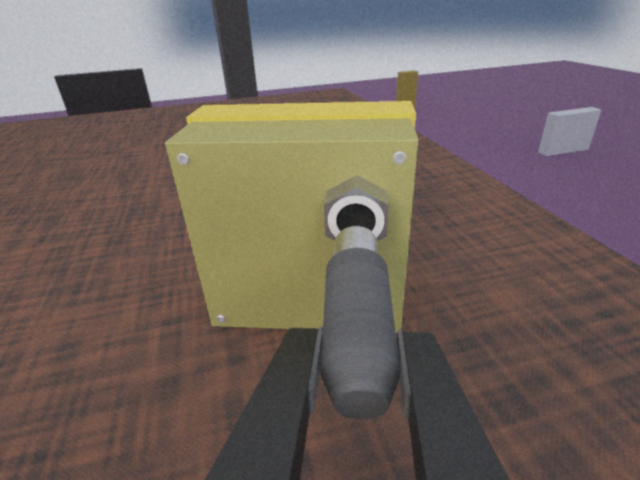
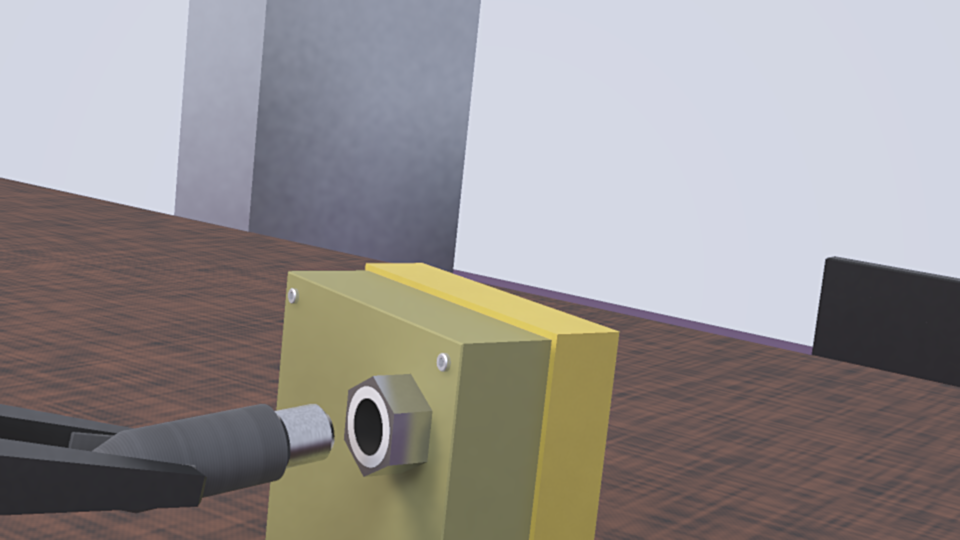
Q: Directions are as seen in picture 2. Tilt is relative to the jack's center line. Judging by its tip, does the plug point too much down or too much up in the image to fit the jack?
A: up
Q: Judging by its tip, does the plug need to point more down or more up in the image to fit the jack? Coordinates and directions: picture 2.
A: down
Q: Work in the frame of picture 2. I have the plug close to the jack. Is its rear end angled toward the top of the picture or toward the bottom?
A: Bottom
